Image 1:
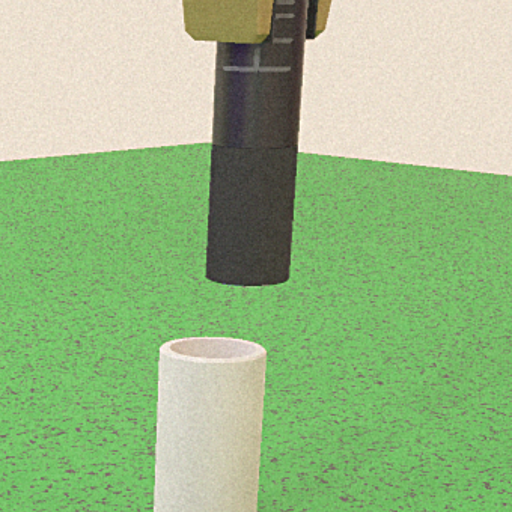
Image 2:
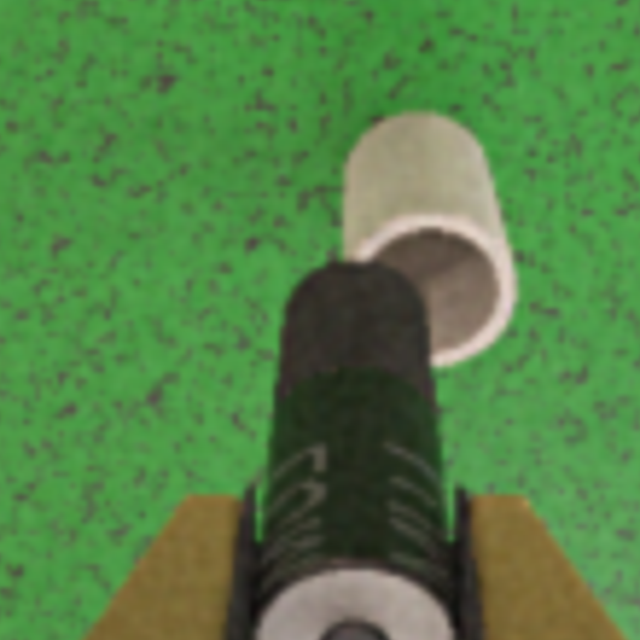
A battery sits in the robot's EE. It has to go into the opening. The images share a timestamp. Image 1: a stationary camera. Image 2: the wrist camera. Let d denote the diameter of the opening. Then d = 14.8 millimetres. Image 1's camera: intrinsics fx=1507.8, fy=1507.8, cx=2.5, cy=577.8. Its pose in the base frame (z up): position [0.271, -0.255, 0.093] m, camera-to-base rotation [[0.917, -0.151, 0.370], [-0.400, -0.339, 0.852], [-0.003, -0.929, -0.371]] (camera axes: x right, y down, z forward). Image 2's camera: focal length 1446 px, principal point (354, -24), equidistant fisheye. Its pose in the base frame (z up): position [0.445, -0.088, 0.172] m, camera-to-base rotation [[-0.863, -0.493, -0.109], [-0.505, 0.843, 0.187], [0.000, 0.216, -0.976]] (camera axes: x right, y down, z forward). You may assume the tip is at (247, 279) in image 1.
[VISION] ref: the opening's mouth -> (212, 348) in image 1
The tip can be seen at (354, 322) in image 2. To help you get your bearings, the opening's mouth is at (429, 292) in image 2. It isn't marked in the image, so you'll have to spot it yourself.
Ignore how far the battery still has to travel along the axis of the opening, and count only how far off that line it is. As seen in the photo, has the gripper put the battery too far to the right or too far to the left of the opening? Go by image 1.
It has put it too far to the right.
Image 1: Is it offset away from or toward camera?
Away
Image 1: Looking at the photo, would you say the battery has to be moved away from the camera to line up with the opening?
No
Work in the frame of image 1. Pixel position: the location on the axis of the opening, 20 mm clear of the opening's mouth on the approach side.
(218, 229)
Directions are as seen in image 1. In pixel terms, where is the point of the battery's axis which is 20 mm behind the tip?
(253, 159)
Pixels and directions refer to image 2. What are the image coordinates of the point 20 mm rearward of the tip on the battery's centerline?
(354, 425)
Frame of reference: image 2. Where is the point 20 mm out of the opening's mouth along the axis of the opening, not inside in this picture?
(440, 382)
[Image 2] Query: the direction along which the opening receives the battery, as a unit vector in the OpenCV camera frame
[0.00, -0.22, 0.98]
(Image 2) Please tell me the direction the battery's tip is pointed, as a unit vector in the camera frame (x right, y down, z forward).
[0.00, -0.22, 0.98]
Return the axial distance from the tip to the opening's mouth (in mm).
10.8 mm
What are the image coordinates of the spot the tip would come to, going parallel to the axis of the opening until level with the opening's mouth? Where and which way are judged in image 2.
(354, 277)
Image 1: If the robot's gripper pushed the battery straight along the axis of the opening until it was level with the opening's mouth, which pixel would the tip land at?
(243, 341)
